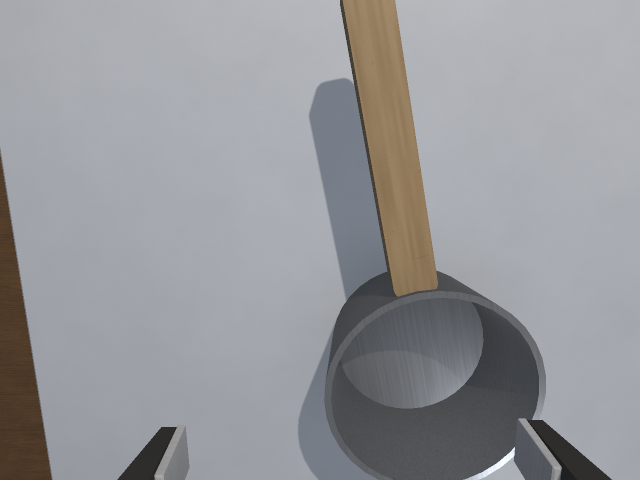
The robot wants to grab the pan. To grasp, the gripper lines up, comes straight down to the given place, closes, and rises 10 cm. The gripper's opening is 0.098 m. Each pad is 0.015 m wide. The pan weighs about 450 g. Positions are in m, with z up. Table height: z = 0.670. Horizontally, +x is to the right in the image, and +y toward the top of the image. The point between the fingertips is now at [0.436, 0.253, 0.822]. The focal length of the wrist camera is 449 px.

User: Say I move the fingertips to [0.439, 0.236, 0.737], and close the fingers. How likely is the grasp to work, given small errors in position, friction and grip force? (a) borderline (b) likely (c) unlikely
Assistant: c

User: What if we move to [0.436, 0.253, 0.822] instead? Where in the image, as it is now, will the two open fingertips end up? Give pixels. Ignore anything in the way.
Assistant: [185, 445] and [512, 439]

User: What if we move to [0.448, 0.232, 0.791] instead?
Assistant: [245, 439] and [503, 434]

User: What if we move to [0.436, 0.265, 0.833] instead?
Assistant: [173, 436] and [537, 429]
